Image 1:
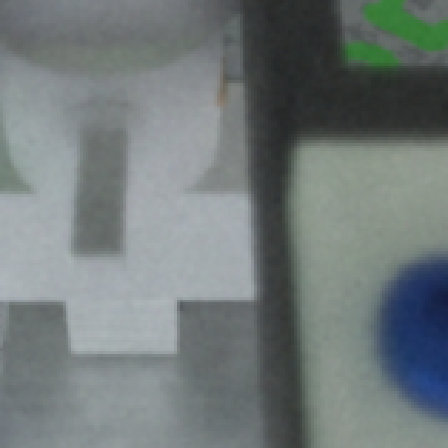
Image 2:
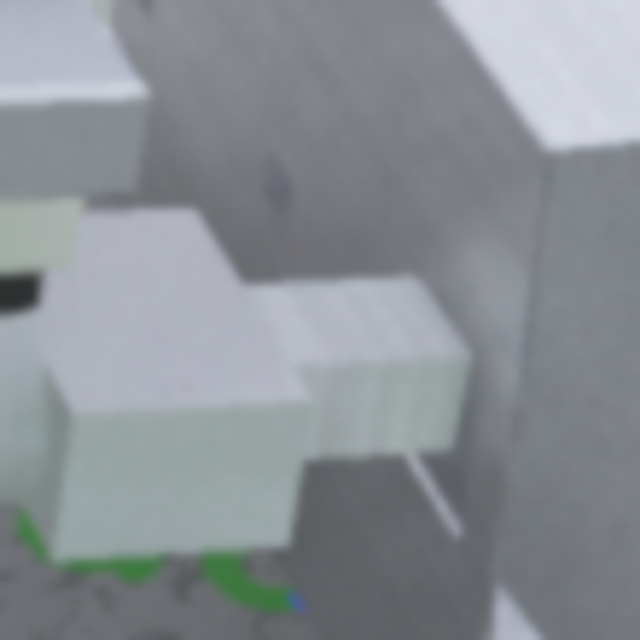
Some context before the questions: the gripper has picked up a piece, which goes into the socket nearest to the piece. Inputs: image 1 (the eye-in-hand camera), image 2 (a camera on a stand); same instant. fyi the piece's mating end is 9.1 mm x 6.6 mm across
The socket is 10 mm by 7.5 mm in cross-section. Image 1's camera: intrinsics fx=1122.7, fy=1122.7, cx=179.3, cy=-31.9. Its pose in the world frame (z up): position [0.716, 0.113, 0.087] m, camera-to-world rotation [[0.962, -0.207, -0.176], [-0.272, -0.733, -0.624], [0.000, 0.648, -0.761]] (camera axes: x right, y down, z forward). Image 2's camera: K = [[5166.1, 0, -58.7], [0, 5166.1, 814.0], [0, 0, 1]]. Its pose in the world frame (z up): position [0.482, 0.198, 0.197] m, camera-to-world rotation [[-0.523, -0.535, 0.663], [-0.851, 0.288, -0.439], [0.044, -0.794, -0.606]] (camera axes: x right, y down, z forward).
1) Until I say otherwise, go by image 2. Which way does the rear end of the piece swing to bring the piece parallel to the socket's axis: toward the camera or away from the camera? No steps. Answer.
away

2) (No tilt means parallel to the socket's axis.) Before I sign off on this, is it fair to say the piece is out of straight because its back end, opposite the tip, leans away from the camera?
No
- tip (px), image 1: (126, 320)
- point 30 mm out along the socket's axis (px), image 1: (119, 41)

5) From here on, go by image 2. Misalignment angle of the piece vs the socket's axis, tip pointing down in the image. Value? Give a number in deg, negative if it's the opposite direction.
3

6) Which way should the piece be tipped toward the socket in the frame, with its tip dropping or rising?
rising

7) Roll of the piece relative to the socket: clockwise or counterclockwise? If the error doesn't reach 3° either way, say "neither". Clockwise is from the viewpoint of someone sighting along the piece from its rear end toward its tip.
neither
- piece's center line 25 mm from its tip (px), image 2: (41, 384)

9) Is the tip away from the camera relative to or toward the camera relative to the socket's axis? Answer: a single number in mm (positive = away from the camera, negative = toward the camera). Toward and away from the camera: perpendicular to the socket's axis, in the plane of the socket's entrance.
-3

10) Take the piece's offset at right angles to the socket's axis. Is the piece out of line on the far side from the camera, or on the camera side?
On the camera side, 3 mm.
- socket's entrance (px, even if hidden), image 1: (128, 272)
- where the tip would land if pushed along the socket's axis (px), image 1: (126, 324)
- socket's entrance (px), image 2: (436, 437)
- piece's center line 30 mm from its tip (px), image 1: (112, 111)
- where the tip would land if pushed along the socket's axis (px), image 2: (445, 362)
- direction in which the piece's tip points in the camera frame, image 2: [0.96, -0.08, 0.28]

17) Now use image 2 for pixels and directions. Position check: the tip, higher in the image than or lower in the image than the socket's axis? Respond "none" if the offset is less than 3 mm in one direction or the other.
higher
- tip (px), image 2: (436, 363)
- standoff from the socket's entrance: 1 mm
